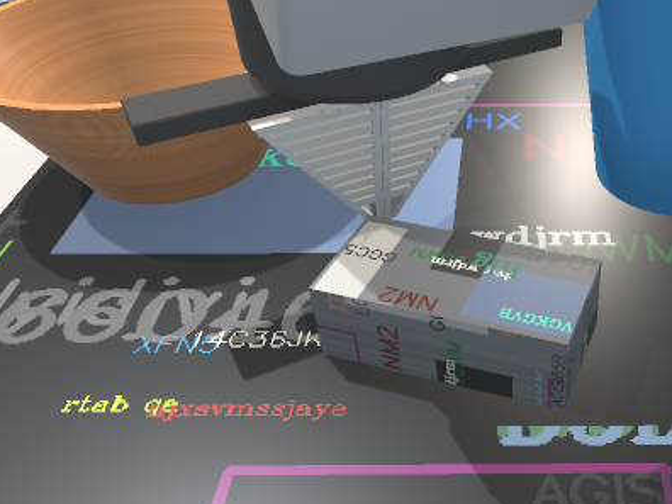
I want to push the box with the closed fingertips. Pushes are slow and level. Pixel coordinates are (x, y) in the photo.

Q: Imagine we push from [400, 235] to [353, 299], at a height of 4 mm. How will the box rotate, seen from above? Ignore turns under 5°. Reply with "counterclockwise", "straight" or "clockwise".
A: counterclockwise
